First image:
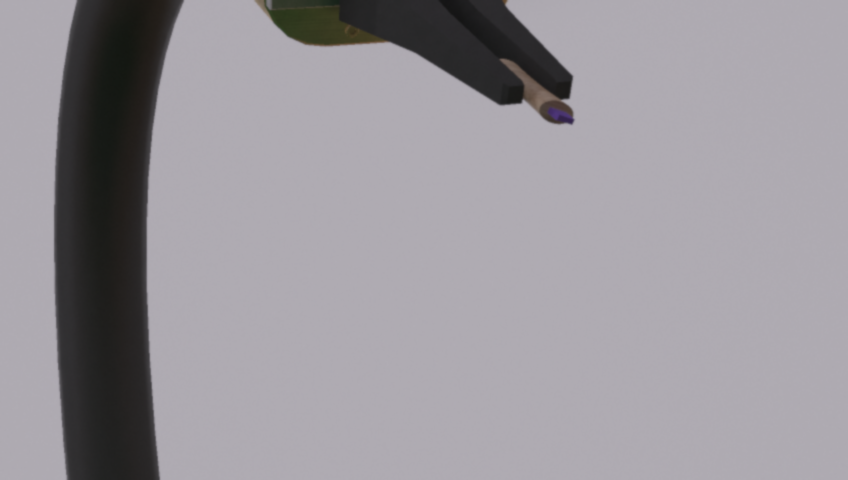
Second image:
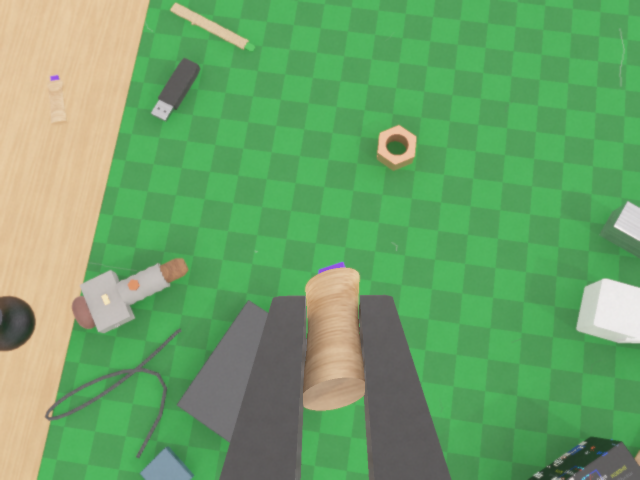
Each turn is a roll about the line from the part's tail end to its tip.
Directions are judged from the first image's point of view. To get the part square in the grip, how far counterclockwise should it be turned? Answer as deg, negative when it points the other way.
21
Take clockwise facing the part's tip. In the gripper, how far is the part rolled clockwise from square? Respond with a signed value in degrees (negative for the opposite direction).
21
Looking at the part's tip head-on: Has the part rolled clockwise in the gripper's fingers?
Yes
